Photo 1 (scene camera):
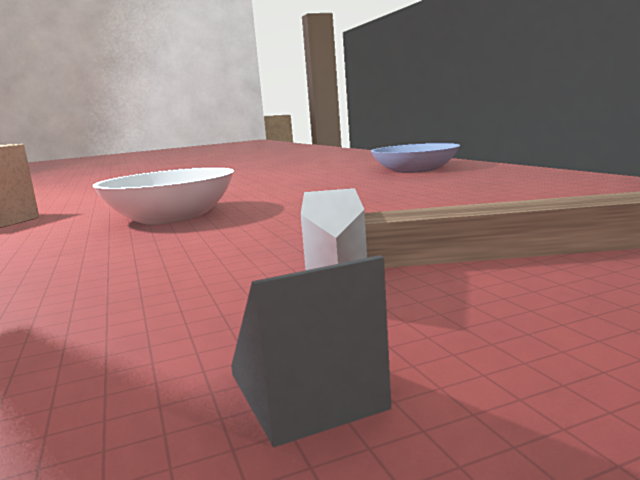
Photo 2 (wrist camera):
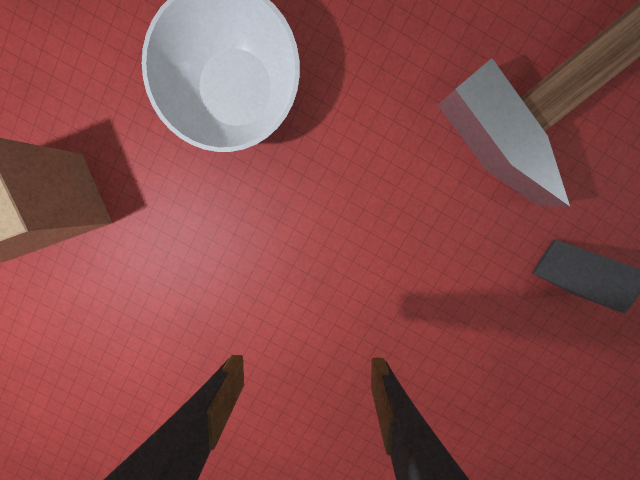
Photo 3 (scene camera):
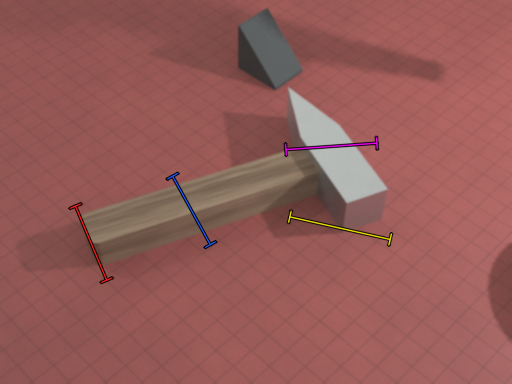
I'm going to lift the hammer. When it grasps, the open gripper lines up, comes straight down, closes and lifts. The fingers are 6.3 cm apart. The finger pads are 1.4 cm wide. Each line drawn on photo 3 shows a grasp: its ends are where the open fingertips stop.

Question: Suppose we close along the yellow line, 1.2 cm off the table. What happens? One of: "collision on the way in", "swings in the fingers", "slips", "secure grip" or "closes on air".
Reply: slips
